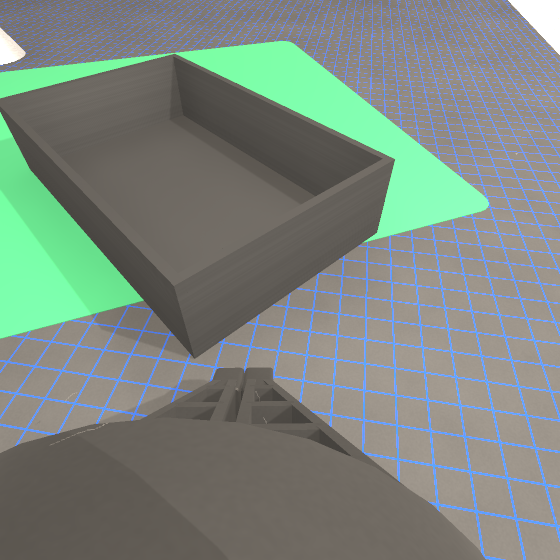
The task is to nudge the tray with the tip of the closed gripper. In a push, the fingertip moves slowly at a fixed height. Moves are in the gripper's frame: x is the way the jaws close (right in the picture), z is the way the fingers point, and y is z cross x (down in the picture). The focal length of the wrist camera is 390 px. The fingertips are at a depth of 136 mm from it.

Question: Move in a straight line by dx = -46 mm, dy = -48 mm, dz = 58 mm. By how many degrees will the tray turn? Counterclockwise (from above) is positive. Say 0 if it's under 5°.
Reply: -14
